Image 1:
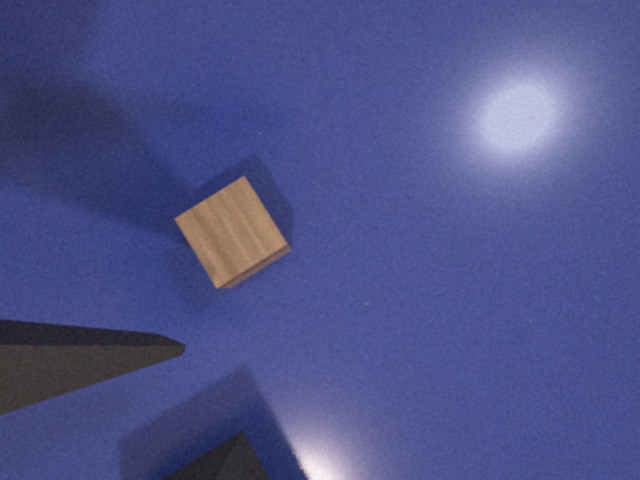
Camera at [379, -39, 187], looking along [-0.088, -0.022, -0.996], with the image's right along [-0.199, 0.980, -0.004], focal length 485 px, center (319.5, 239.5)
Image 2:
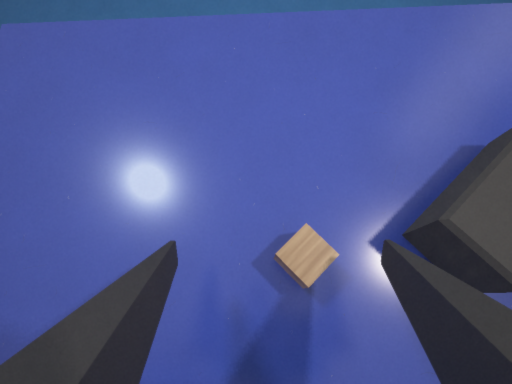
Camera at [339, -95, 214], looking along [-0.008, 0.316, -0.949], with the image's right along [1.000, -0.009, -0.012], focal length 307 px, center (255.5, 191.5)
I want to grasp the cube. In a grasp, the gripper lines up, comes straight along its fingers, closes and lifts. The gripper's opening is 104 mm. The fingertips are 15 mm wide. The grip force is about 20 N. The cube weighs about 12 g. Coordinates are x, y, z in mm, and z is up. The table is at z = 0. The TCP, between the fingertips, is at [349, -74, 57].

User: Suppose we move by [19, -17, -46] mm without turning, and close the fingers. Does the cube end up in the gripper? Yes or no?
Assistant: No
